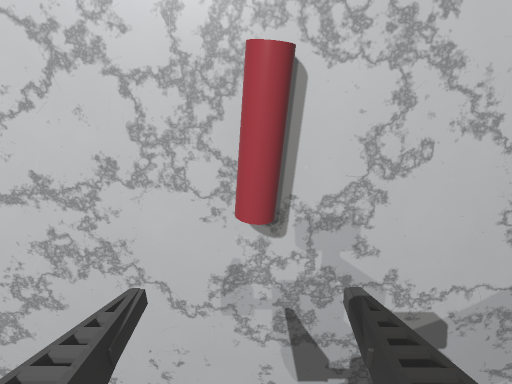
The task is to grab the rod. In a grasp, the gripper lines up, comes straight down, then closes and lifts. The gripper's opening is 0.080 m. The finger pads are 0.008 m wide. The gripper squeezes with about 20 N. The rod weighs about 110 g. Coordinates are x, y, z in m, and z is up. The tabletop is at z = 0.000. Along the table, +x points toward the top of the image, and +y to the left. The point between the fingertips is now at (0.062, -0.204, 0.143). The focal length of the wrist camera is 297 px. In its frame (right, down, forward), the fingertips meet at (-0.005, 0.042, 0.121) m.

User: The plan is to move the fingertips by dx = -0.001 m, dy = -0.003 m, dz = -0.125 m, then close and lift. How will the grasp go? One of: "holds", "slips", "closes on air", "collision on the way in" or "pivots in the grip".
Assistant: holds

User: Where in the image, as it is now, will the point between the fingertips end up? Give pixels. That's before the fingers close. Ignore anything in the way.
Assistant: (257, 189)

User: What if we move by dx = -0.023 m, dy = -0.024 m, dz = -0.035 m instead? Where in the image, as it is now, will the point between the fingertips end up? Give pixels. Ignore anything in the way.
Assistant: (292, 286)

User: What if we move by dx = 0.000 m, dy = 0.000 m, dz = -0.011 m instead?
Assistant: (245, 278)

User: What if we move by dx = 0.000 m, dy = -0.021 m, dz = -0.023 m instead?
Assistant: (291, 263)

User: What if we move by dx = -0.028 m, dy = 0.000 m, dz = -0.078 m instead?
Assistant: (252, 250)

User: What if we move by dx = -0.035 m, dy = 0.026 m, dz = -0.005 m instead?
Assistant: (189, 348)

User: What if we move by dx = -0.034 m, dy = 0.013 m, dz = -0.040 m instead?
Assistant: (227, 295)

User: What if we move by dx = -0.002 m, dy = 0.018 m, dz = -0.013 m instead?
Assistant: (205, 278)

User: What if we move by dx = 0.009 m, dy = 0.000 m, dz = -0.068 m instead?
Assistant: (251, 207)
